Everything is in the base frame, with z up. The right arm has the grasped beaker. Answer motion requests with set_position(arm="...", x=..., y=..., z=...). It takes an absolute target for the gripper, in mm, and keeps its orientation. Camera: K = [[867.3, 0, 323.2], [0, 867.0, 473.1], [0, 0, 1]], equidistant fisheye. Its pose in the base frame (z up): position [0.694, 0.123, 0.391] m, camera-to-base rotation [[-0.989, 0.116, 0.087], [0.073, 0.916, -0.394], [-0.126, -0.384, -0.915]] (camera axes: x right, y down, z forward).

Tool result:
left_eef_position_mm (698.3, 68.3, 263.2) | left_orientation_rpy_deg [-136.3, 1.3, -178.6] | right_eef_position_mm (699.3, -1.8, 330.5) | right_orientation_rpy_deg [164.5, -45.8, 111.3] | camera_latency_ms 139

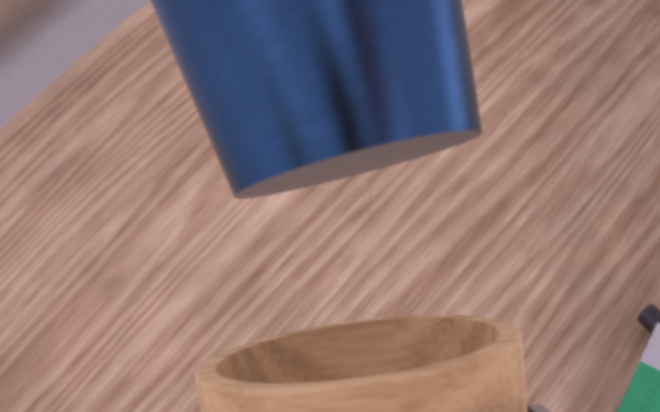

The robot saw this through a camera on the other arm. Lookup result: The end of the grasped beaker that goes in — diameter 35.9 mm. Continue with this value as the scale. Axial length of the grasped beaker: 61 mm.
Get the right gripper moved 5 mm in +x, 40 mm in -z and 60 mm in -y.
set_position(arm="right", x=704.3, y=-61.8, z=290.5)
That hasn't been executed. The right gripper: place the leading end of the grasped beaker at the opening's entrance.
set_position(arm="right", x=702.9, y=18.2, z=314.4)
